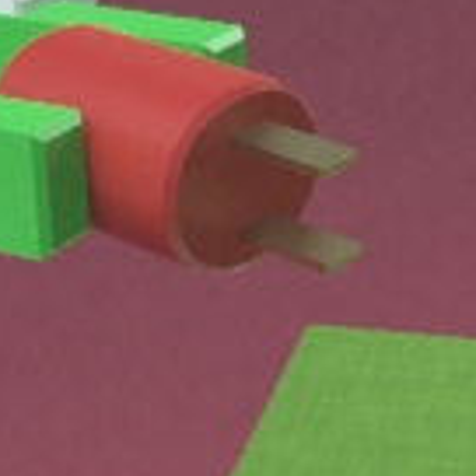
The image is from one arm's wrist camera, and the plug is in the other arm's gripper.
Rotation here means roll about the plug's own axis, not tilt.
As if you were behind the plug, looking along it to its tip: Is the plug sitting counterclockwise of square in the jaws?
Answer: no
